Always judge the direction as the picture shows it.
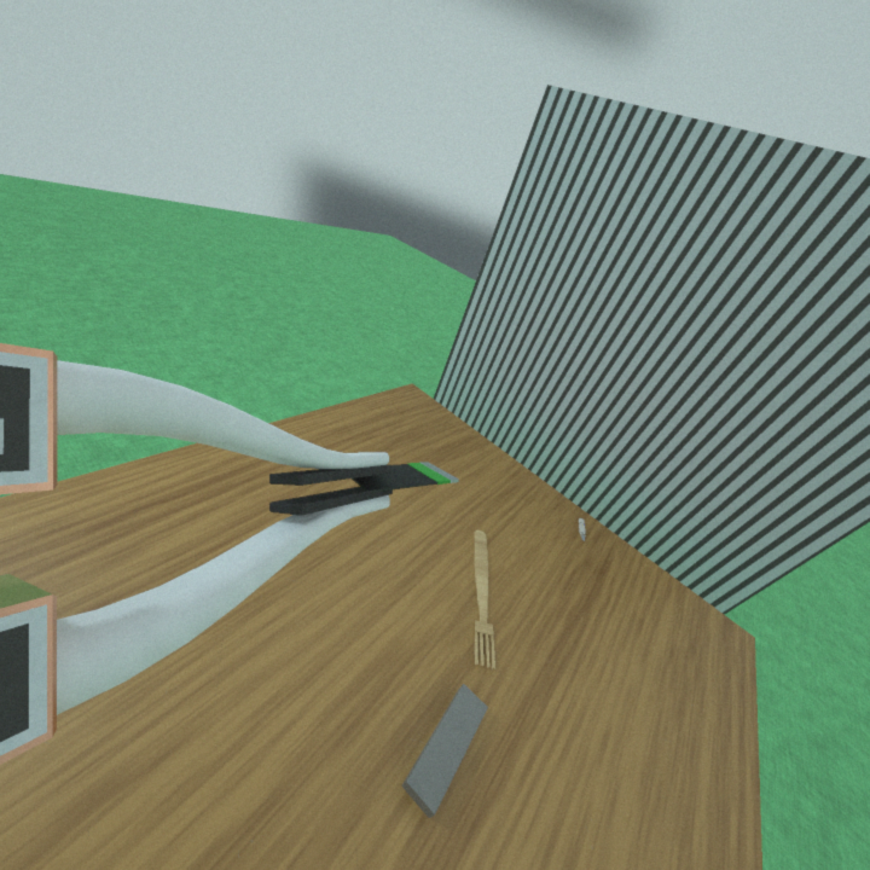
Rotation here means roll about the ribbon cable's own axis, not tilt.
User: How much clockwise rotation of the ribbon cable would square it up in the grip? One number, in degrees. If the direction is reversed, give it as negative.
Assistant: -19
